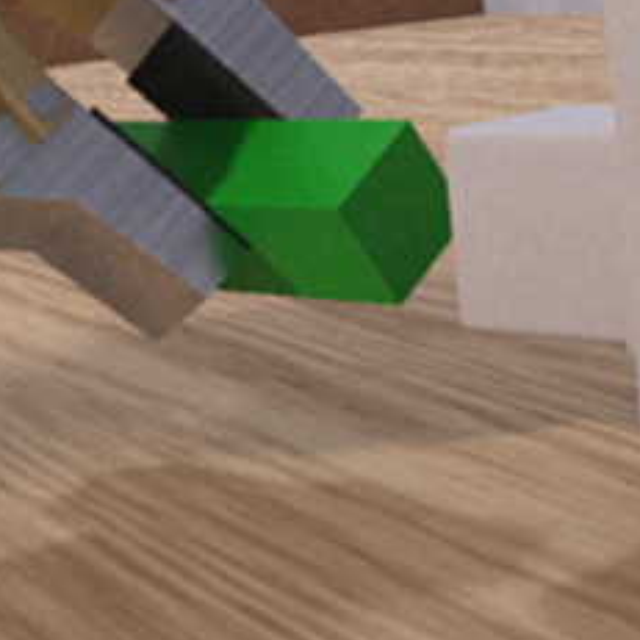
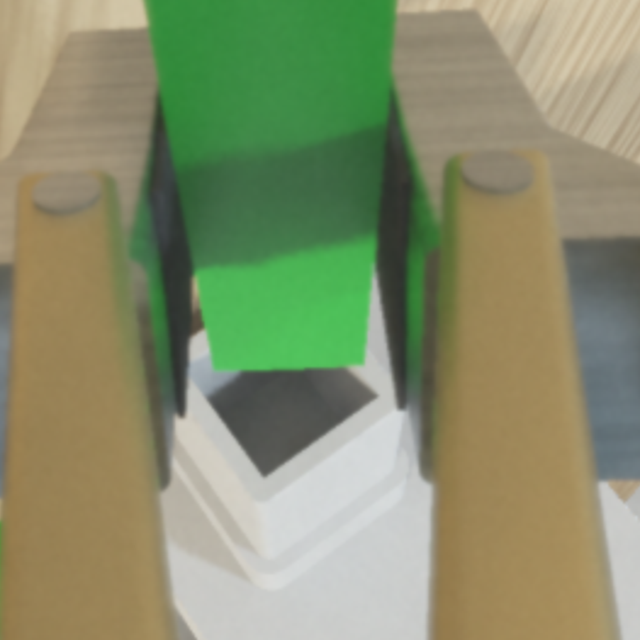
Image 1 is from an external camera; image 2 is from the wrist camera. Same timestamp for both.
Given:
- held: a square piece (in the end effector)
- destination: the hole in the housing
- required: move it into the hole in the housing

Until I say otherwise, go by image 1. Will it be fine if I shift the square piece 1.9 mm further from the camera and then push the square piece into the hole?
No. That move goes the wrong way. Twist the square piece 33.8° anticlockwise, as seen from its rear end. Shift the square piece 1.9 mm nearer to the camera. Then guide it straight in.
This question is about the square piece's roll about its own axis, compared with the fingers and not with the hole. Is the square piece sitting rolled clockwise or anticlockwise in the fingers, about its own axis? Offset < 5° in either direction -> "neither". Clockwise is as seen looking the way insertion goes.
neither
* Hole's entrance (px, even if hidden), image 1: (520, 215)
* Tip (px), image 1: (405, 212)
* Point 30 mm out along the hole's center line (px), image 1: (346, 208)
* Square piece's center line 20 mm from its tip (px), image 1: (298, 208)
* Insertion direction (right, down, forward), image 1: [0.71, -0.03, -0.70]
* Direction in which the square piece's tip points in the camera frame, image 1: [0.71, -0.03, -0.70]
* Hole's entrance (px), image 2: (279, 381)
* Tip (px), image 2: (285, 299)
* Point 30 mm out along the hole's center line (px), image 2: (272, 277)
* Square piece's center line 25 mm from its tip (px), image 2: (279, 188)
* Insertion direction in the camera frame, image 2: [0.09, 0.53, 0.85]
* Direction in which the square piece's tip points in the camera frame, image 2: [0.09, 0.53, 0.85]
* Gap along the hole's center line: 21.2 mm
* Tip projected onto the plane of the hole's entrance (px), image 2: (288, 369)
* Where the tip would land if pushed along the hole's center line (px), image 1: (531, 217)
